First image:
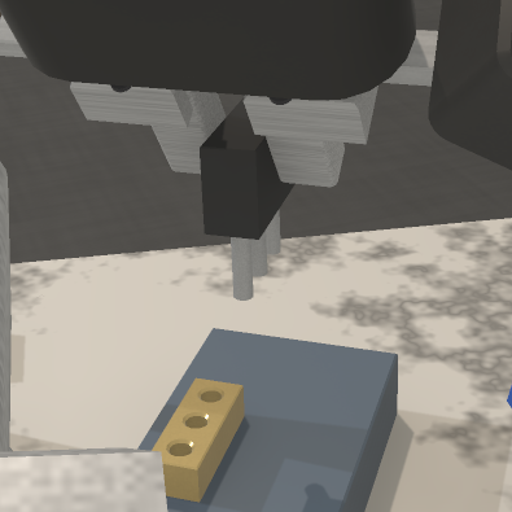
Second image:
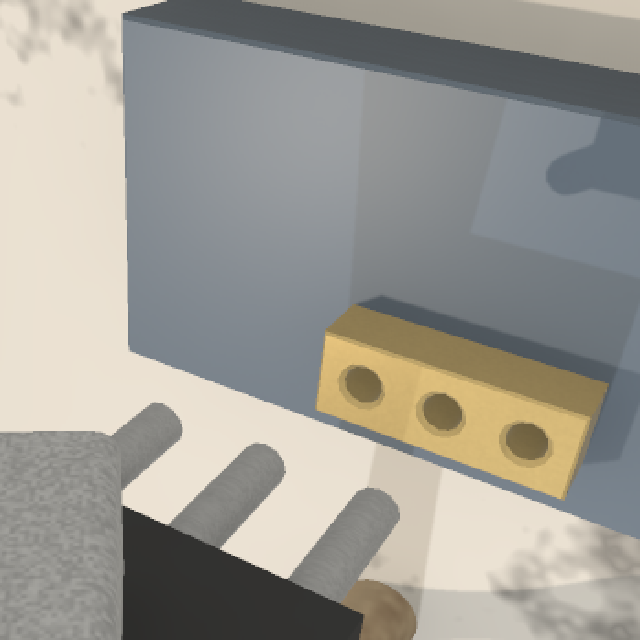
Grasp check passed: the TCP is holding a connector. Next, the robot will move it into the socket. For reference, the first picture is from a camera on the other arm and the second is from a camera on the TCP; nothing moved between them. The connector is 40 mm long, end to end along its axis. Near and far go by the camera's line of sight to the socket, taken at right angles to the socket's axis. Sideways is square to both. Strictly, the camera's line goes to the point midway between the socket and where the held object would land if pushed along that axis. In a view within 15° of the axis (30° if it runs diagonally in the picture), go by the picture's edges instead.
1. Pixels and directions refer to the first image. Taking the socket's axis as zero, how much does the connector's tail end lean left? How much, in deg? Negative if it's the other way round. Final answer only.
0
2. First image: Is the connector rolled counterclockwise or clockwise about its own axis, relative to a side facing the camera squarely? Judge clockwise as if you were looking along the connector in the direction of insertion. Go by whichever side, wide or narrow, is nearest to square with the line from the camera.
Clockwise
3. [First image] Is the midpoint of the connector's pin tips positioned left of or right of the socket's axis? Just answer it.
Right
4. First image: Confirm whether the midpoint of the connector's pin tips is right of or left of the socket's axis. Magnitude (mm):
17.1 mm right
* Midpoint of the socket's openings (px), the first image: [196, 420]
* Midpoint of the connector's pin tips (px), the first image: [258, 272]
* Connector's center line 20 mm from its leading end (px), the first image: [254, 197]
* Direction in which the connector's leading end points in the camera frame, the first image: [0.06, 0.93, 0.35]
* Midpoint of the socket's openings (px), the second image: [440, 414]
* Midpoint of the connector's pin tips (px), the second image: [264, 463]
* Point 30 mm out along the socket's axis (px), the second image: [347, 537]
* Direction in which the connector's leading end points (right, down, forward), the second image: [0.51, -0.50, 0.70]
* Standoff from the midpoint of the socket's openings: 42.1 mm
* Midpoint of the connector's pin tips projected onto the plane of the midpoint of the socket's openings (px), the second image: [423, 298]
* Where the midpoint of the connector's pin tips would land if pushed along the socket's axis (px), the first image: [263, 418]
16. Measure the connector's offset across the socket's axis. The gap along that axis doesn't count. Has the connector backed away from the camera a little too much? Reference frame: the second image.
No
